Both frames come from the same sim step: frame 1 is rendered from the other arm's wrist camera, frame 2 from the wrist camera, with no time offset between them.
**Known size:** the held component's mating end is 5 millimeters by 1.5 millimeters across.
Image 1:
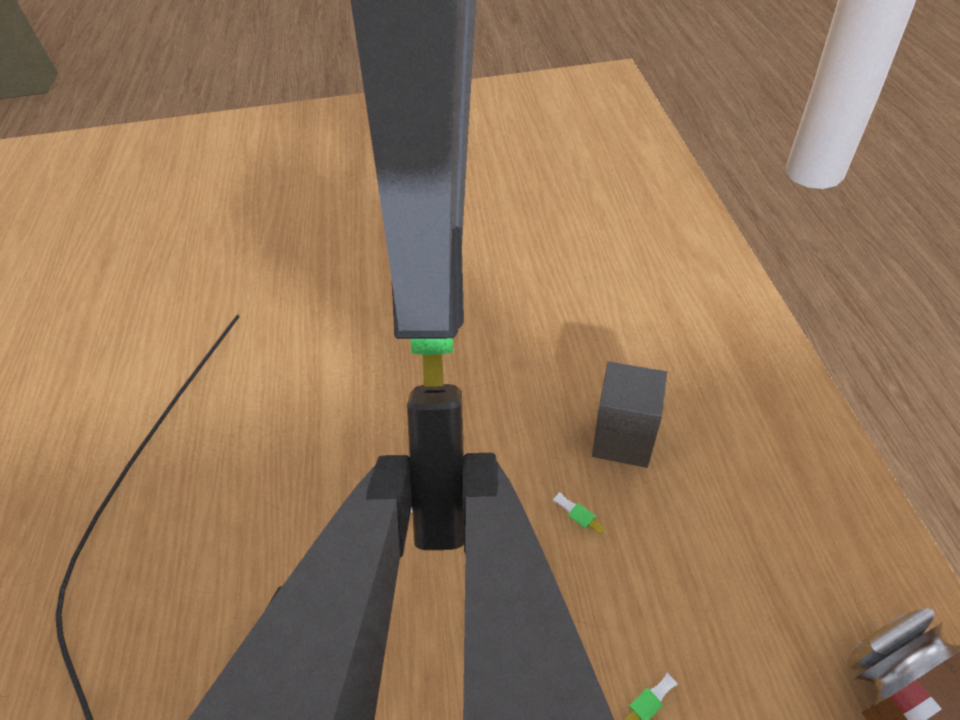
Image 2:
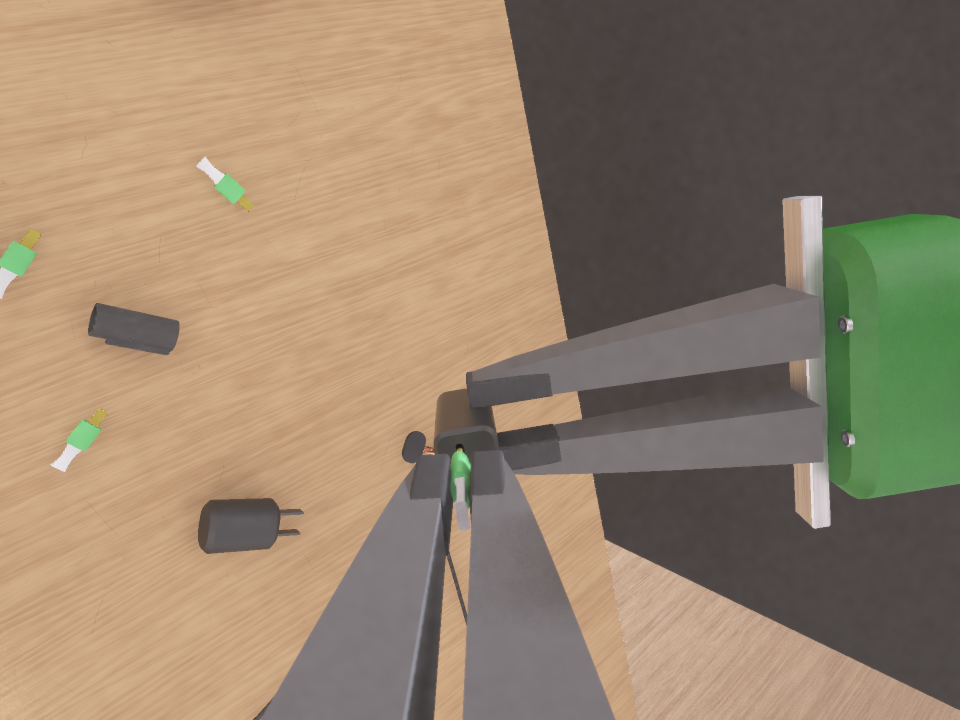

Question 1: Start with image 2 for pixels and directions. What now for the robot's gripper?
It's lined up and straight, so guide it straight in.
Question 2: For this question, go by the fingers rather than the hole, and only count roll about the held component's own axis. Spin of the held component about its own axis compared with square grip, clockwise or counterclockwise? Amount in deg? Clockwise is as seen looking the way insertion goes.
5 degrees counterclockwise
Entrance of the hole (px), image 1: [434, 391]
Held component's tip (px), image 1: [433, 385]
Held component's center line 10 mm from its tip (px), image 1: [432, 346]
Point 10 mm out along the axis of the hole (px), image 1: [433, 352]
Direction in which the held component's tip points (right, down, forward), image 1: [0.02, 0.97, 0.26]
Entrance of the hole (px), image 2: [460, 453]
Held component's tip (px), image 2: [460, 456]
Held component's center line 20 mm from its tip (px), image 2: [461, 488]
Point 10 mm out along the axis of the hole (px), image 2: [460, 468]
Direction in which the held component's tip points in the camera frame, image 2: [-0.04, -0.25, 0.97]
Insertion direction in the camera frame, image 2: [-0.04, -0.25, 0.97]
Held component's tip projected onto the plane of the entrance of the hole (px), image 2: [460, 454]
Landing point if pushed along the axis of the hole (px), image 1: [433, 391]
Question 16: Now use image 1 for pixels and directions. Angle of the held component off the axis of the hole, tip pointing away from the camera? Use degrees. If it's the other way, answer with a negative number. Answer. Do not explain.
0
